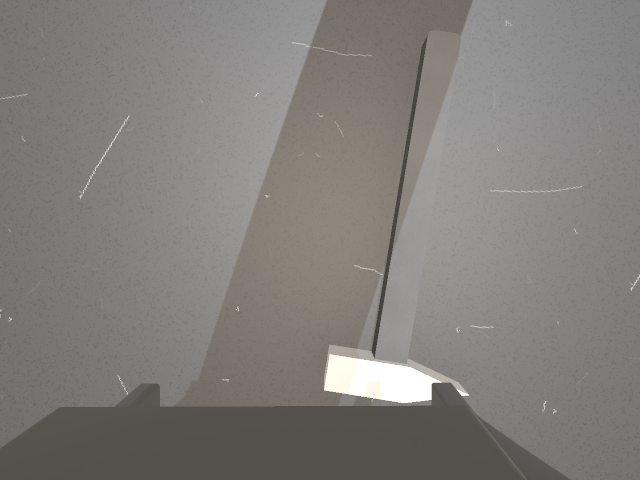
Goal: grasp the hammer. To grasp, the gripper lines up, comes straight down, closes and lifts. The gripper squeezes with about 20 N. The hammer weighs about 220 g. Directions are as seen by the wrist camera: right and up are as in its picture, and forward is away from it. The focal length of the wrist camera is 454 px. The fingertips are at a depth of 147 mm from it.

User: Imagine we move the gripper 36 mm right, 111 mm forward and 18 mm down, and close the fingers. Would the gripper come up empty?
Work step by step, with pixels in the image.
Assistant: Open fingertips: [292, 363] and [447, 363]
Their height above the table: 8 mm
Way in: clear.
The fingers overlap it by 12 mm from their tips.
Width at the pads: 54 mm
Once gripped, the pads press on it about 15° from head-on.
Weight: about 220 g
Center of mass: [386, 352], 7 mm horizontally from the middle of where it's gripped
The pads can hold that.
Answer: No
